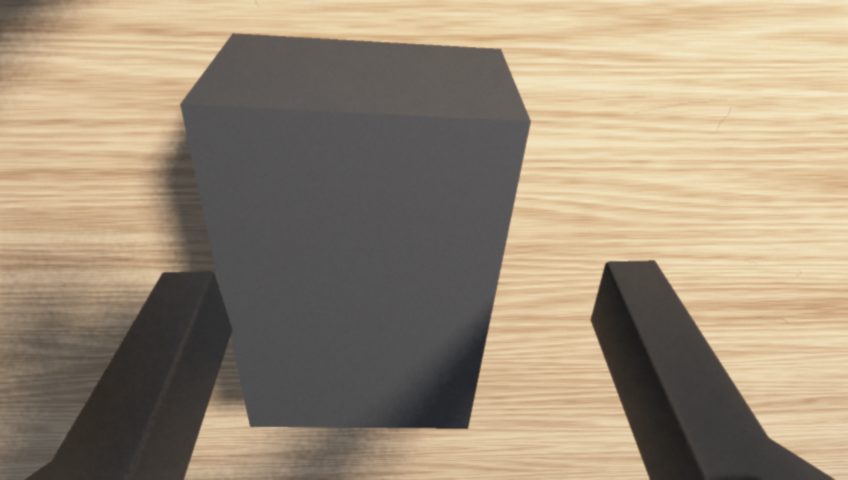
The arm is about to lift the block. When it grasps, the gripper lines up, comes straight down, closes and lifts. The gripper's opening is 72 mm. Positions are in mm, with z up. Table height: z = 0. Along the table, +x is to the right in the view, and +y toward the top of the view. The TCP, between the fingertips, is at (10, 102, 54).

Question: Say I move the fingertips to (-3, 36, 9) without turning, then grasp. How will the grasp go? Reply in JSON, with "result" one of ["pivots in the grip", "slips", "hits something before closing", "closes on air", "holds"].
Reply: {"result": "holds"}
